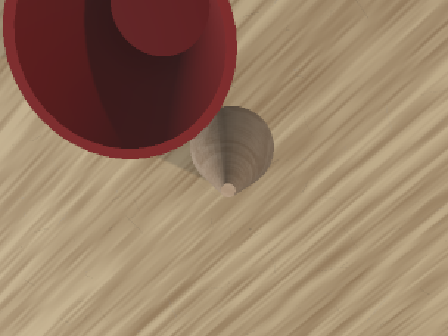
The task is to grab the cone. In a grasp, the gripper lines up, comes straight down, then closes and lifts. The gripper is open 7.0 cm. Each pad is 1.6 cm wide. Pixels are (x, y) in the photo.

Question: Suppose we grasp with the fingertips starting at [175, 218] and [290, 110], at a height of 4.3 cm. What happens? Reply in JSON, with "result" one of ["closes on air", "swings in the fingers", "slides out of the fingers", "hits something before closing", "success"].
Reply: {"result": "success"}
